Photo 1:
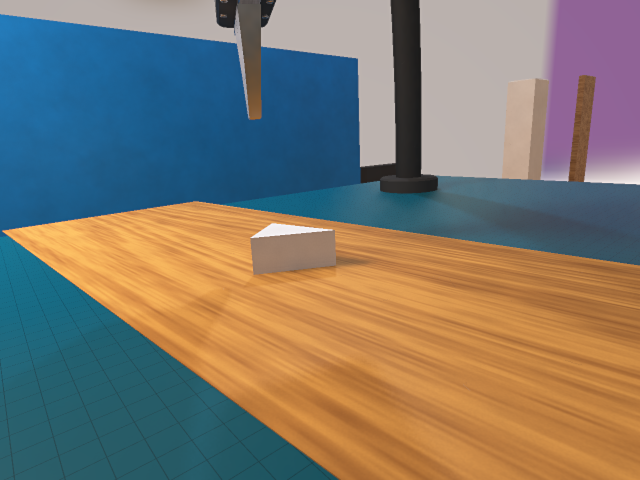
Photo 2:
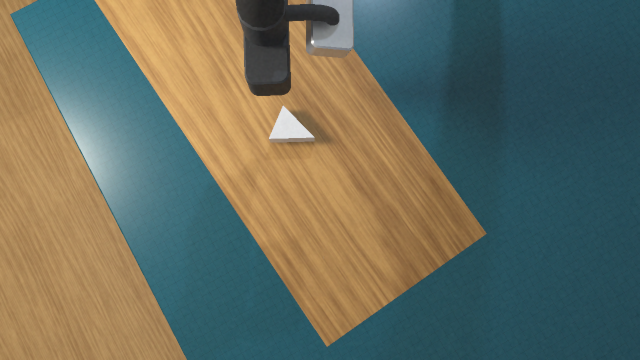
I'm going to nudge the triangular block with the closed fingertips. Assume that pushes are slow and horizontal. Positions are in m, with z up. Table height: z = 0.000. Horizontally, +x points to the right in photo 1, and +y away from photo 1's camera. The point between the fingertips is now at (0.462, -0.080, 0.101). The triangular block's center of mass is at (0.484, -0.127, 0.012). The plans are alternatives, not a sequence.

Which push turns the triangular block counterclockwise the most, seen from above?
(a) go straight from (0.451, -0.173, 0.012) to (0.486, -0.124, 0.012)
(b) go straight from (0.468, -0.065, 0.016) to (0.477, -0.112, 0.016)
(b)

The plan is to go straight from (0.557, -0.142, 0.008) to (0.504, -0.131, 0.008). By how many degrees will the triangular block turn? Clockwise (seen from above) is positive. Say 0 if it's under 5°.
0

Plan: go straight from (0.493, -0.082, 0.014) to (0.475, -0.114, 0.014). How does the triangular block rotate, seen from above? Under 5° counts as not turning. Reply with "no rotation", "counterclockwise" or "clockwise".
counterclockwise
